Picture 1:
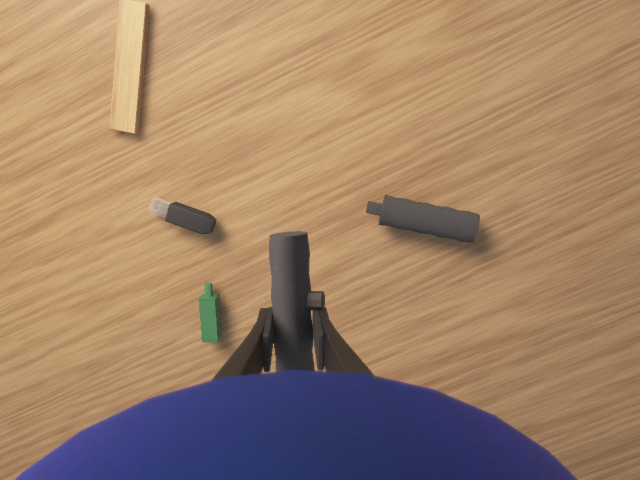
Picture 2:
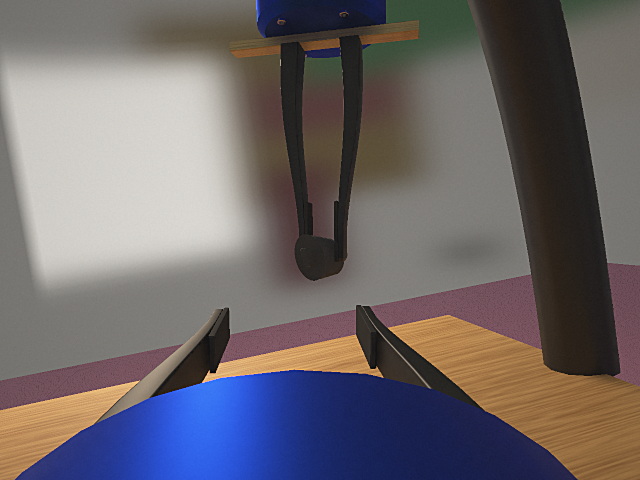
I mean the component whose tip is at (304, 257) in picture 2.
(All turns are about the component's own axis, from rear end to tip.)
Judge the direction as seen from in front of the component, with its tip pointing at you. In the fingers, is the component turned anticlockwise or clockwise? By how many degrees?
16.6° anticlockwise
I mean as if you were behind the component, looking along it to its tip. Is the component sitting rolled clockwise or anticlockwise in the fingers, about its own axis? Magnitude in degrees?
16.6° clockwise
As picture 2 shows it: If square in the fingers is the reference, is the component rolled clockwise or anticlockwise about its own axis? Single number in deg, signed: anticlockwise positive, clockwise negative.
16.6
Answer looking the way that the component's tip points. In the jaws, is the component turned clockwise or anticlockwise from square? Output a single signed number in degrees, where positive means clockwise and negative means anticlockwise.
16.6
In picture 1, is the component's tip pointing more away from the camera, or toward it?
Away
